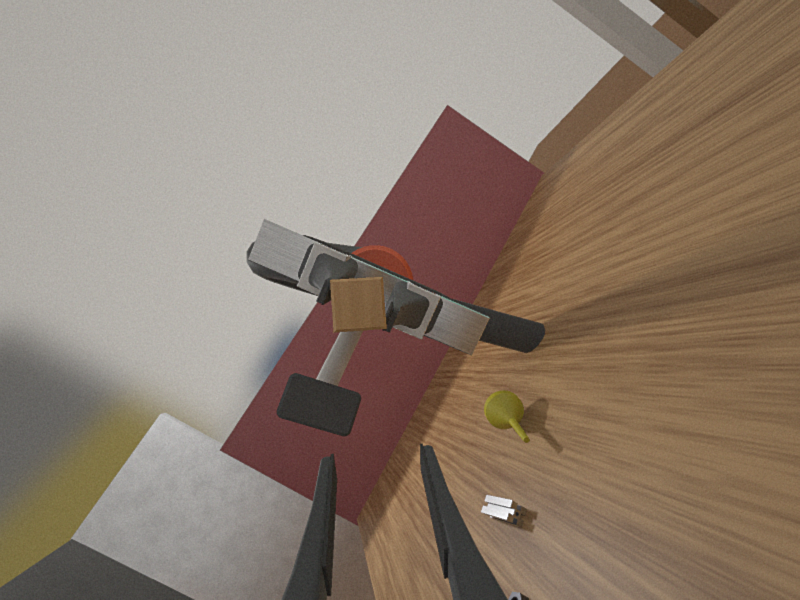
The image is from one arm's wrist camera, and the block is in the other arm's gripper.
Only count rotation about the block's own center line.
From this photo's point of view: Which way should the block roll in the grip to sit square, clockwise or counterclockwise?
Clockwise
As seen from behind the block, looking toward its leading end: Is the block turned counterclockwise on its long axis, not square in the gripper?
No
